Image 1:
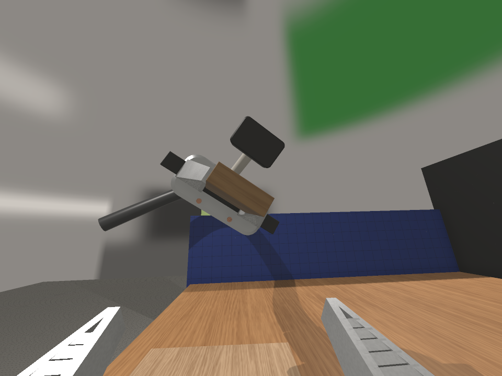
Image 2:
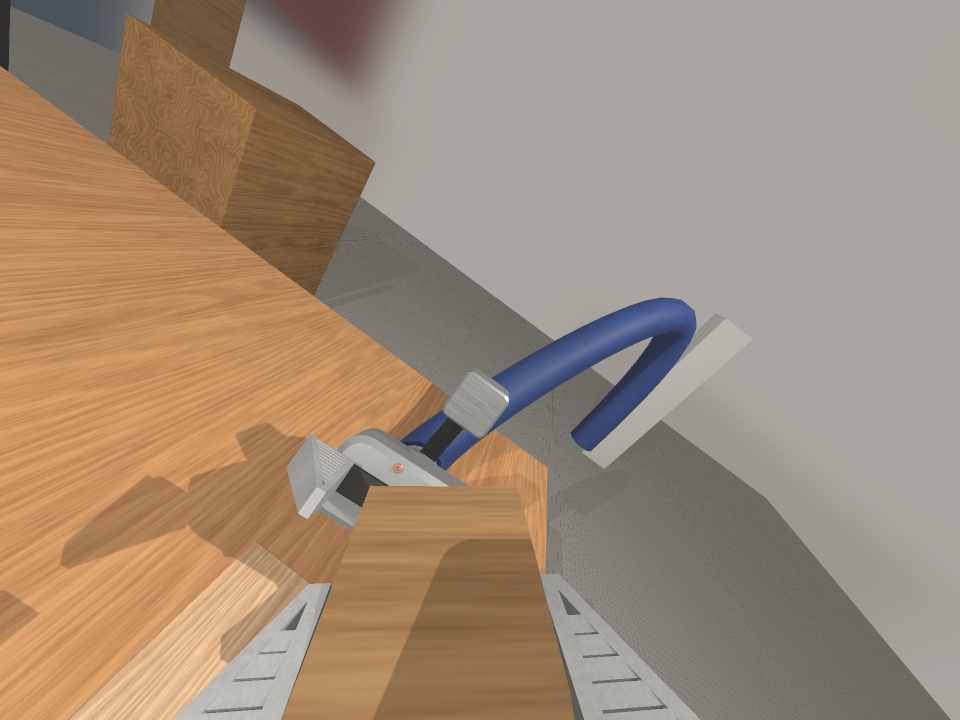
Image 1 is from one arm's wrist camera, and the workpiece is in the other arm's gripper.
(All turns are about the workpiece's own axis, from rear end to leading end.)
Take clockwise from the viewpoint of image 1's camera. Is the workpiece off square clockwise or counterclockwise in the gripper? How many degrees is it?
0°
